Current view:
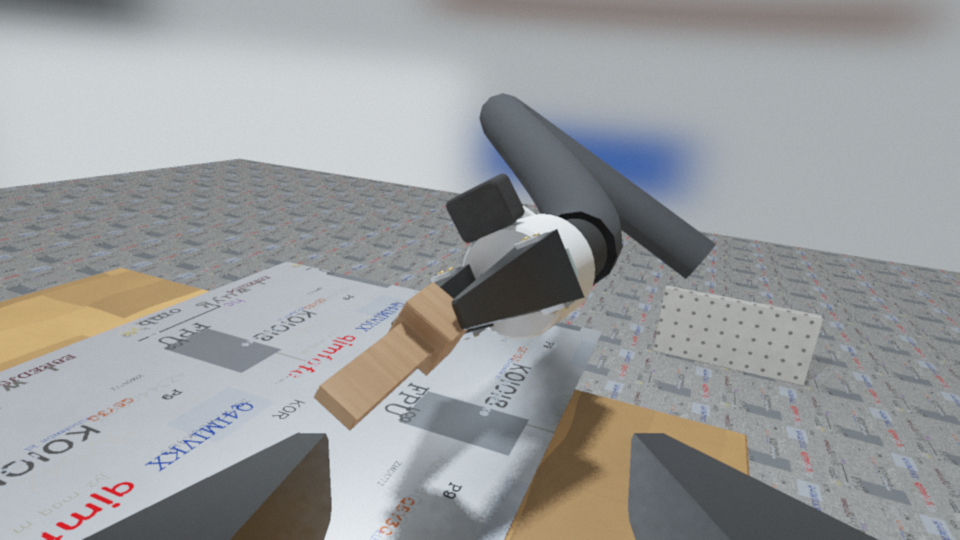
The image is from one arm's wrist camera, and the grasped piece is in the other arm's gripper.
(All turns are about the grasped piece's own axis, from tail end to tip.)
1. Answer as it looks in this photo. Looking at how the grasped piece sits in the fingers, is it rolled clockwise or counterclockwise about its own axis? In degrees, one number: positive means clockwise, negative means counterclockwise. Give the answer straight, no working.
-28.6
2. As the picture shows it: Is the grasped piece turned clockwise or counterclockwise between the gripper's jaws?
counterclockwise
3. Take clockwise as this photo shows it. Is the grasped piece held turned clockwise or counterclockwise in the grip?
counterclockwise
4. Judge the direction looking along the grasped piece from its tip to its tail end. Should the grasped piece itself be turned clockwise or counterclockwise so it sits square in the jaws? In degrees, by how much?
clockwise, 28.6°
